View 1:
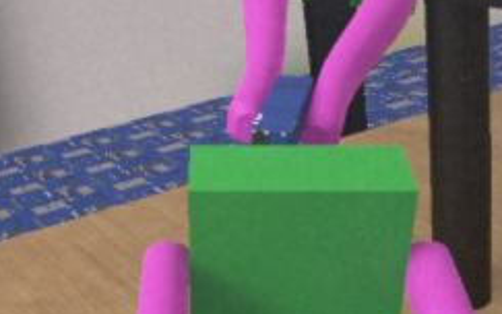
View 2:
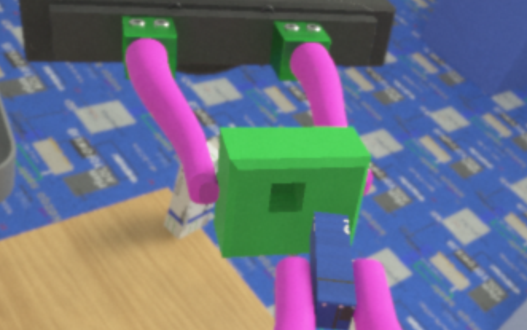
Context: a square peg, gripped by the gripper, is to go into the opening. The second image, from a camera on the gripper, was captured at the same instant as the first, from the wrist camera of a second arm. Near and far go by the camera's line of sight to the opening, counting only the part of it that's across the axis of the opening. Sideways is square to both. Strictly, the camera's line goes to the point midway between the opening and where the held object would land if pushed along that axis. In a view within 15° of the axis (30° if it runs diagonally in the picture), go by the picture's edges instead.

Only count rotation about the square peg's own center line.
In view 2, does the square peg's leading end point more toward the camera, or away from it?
away
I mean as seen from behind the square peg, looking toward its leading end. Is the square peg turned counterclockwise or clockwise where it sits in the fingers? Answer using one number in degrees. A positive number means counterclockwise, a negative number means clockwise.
-5.9
